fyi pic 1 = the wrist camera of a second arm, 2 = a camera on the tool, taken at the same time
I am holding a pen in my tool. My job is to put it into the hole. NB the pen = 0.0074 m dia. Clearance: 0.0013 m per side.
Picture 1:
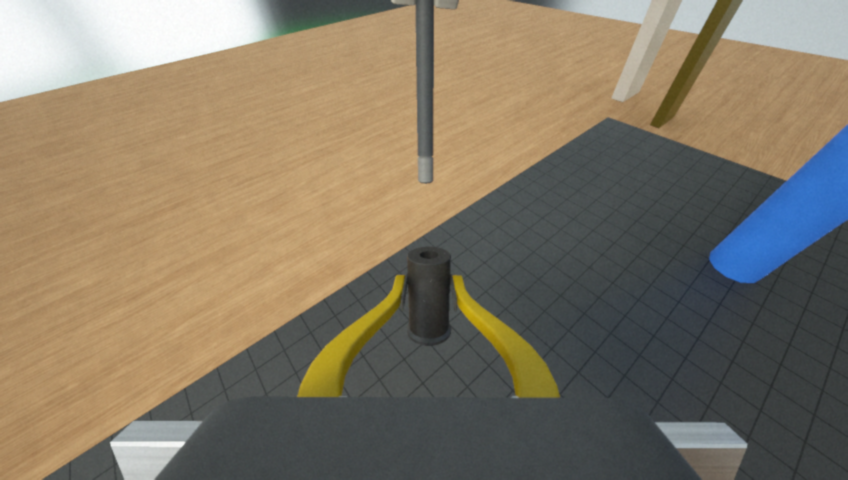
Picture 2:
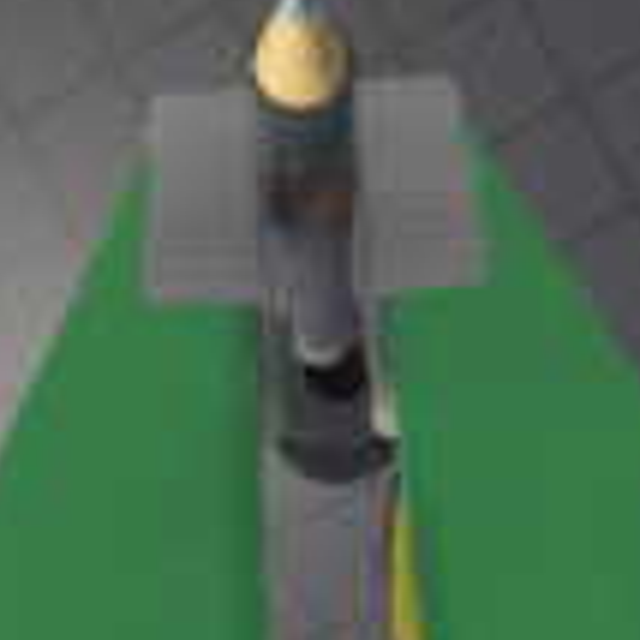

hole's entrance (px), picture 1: [428, 254]
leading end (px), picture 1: [425, 182]
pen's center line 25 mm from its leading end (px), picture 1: [425, 126]
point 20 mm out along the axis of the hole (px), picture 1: [428, 219]
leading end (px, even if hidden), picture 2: [321, 337]
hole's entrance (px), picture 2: [337, 370]
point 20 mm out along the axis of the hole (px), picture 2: [336, 348]
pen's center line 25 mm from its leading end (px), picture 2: [318, 301]
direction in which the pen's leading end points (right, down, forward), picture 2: [0.02, 0.42, 0.91]
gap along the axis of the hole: 38.9 mm
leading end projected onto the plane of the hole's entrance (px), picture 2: [324, 380]
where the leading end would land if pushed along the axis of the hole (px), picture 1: [426, 256]
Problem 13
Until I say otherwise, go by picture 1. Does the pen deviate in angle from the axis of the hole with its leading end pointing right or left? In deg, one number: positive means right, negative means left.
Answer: 0
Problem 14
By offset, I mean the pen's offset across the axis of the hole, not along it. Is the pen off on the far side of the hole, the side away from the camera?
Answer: No
